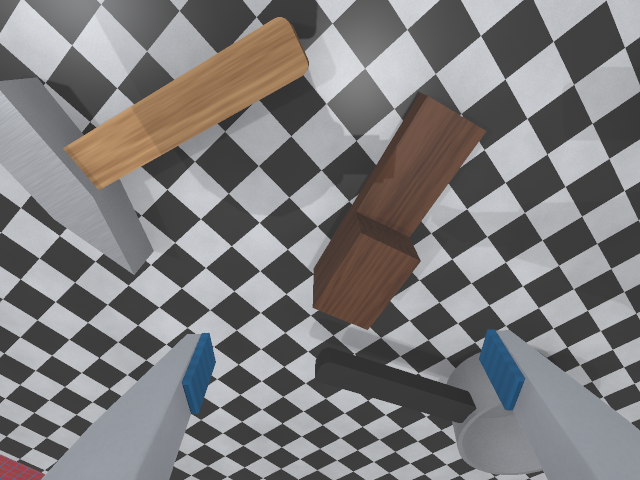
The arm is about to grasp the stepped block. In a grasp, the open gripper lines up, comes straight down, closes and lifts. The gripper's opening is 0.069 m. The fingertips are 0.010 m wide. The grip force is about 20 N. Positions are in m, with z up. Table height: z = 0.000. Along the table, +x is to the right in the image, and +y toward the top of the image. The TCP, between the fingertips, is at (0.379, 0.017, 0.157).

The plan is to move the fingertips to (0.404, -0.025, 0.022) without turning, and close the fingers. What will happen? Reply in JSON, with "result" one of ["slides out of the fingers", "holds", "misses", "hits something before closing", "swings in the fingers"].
{"result": "holds"}

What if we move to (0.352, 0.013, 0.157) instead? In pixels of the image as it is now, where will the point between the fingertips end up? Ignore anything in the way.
(244, 358)

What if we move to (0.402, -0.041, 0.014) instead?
(363, 253)

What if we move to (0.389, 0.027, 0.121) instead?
(372, 243)

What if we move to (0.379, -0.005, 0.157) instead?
(344, 401)
